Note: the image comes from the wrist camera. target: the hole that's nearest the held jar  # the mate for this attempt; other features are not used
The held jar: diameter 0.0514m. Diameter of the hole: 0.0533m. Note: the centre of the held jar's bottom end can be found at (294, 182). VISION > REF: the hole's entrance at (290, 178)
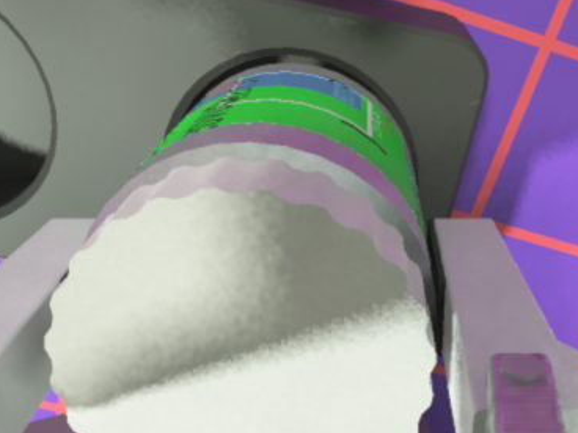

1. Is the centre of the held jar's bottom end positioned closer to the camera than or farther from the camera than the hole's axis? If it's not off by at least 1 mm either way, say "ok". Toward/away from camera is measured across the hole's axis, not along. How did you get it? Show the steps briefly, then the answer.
Leading end at (294, 182), hole at (290, 178)
Gap along the axis ≈ 5.8 mm
Pushed straight in, it lands at (296, 173)
Its miss has a component of 6.1 px closer to the camera
Scale that way ≈ 4.2 px/mm
Offset = 6.1 / 4.2 = 1.5 mm
=> Closer
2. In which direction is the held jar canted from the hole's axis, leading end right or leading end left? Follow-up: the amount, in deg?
Right, 1 degree
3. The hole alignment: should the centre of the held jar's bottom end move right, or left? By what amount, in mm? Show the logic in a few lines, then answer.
Leading end at (294, 182), hole at (290, 178)
Gap along the axis ≈ 5.8 mm
Pushed straight in, it lands at (296, 173)
Its miss has a component of 4.8 px right
Scale that way ≈ 4.53 px/mm
Offset = 4.8 / 4.53 = 1.1 mm
=> Left, 1.1 mm
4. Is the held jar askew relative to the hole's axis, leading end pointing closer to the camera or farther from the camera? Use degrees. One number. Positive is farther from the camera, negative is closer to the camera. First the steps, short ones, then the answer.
If it were straight, the held jar would be seen about 22° from end-on
It's seen about 19° from end-on
Its back end leans 22 - 19 = 3° closer to the camera, so its leading end points farther from the camera
=> +3
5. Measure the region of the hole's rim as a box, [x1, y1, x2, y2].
[170, 57, 409, 282]
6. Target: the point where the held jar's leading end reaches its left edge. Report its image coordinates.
(185, 155)
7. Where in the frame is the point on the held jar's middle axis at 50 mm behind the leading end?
(265, 286)
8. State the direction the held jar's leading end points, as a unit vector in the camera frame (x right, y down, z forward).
[0.00, -0.42, 0.91]
